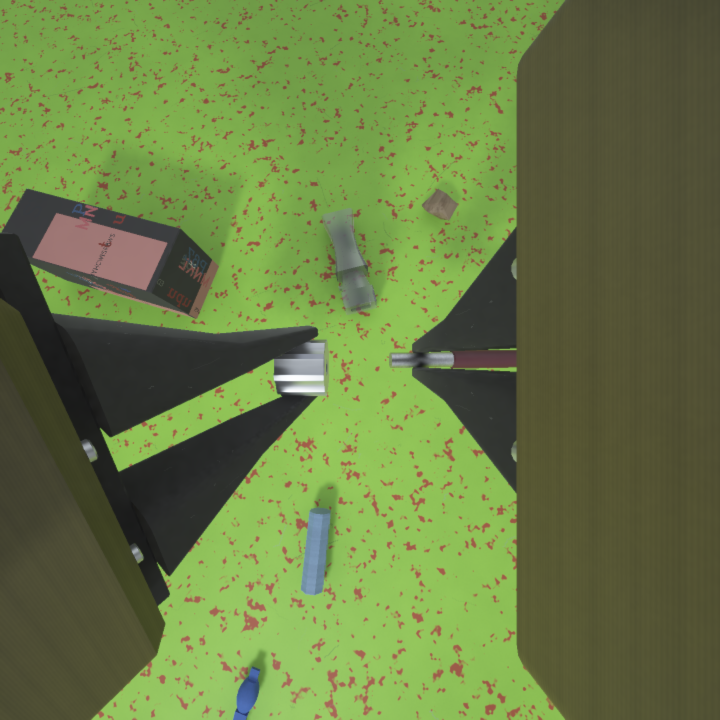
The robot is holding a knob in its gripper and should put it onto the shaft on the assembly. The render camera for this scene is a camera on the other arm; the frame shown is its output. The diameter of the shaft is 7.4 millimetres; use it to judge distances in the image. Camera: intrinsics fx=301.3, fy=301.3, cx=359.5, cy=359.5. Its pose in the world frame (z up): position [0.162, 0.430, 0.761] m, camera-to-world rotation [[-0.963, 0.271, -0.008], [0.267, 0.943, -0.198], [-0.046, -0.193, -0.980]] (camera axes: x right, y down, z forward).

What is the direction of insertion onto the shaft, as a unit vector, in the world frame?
[-0.96, 0.23, -0.17]

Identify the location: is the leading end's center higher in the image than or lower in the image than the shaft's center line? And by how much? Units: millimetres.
Lower, 3 mm

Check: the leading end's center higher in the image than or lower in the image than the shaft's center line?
Lower

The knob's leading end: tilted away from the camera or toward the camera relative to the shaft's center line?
Toward

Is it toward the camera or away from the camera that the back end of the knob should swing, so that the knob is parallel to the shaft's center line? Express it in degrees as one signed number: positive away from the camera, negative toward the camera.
-6

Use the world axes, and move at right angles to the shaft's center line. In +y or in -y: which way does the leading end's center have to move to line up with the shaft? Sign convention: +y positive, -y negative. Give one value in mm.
-2

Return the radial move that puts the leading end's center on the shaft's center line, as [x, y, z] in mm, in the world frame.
[-1.0, -2.5, 2.3]

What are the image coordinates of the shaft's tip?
(390, 360)

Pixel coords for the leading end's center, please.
(326, 367)

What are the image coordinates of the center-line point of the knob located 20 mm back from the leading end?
(284, 367)

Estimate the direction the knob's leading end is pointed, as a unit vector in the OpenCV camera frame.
[1.00, 0.00, 0.02]

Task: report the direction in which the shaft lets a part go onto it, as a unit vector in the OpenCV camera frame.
[0.99, -0.01, 0.13]

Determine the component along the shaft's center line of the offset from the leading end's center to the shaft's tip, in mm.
30 mm

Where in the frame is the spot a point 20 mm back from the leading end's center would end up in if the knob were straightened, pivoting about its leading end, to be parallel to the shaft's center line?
(283, 368)

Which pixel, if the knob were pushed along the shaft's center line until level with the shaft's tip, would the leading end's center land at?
(389, 366)
